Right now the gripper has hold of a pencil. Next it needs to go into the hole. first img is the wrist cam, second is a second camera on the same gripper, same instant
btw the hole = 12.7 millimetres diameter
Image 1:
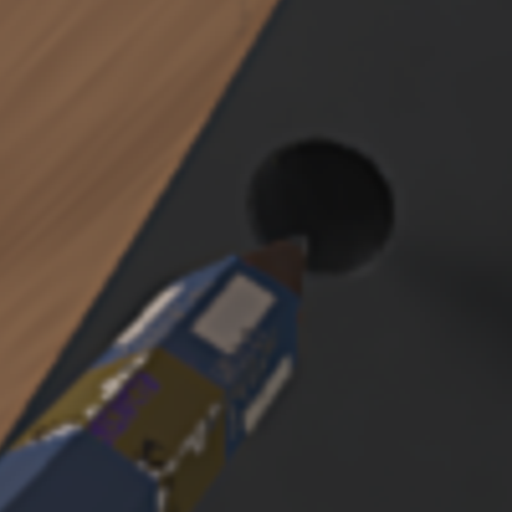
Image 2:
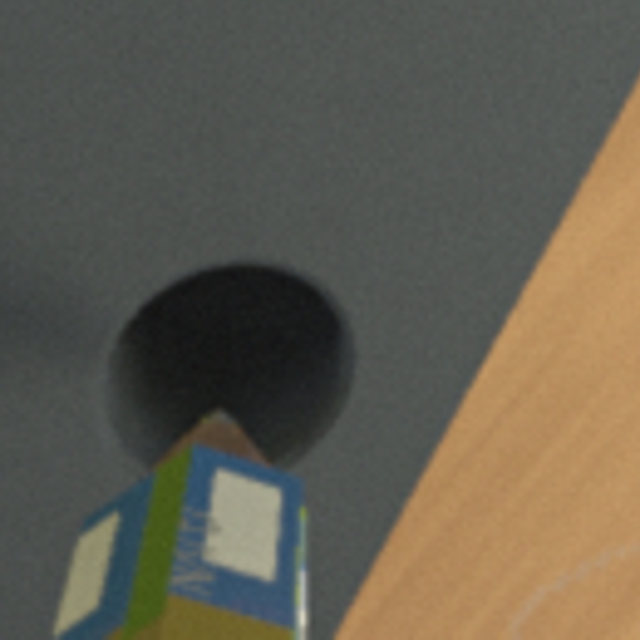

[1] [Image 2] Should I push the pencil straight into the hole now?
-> Yes. It's lined up and straight, so slide it straight in.
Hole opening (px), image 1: (322,211)
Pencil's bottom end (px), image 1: (300,241)
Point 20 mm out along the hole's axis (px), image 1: (254,296)
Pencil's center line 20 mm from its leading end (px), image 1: (225,335)
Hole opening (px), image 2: (226,375)
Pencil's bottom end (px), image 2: (217,421)
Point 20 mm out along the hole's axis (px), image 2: (205,513)
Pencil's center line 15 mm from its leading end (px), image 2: (200,533)
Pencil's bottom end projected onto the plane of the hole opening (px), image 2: (224,374)
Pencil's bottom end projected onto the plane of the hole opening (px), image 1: (323,211)
